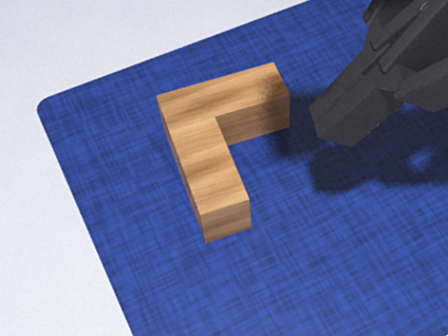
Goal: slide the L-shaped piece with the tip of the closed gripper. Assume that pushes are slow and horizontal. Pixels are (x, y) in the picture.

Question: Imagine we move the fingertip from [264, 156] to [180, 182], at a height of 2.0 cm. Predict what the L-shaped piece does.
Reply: It slides, and turns clockwise by about 35° (seen from above).
